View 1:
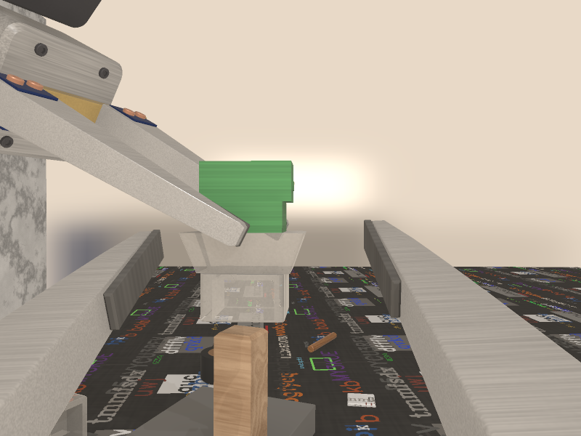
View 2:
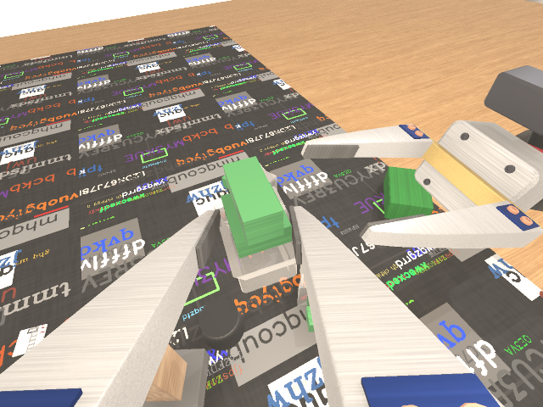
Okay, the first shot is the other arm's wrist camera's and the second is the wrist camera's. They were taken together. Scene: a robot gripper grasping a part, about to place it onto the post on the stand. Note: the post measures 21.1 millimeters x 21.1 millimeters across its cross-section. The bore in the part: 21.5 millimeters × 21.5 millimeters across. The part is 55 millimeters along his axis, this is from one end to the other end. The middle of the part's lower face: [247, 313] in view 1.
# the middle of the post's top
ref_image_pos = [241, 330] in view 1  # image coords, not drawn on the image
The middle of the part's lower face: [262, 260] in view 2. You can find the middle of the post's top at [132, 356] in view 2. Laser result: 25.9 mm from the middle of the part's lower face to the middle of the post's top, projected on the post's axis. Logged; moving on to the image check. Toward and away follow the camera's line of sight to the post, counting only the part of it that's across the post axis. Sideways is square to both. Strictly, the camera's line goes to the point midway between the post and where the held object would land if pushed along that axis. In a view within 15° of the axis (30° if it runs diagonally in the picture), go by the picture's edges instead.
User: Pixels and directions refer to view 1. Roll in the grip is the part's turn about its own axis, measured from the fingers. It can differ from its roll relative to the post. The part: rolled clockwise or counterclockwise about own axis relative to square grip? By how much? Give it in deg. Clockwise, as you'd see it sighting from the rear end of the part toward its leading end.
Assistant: Counterclockwise, 17.6°
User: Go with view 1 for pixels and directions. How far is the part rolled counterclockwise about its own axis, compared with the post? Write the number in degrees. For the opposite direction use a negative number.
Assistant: 17.6
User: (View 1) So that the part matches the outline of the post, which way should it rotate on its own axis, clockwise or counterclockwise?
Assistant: Clockwise
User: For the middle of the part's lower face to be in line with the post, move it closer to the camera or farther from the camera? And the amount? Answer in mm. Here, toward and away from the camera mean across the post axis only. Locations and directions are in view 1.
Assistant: Farther, 76.8 mm
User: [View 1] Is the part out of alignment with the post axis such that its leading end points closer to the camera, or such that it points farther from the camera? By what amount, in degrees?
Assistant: Closer, 1.3°
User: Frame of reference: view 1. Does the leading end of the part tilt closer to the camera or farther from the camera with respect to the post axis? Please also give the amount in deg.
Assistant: Closer, 1.3°
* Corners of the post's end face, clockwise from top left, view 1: [219, 332], [234, 324], [263, 328], [249, 335]
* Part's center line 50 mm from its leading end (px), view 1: [247, 176]
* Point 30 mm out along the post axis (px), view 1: [242, 273]
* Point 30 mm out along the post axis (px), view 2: [103, 336]
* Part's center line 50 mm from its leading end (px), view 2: [251, 194]
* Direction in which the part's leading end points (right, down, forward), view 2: [0.06, 0.67, 0.74]
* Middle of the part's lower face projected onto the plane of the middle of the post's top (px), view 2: [265, 284]
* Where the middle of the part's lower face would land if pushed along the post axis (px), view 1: [247, 384]
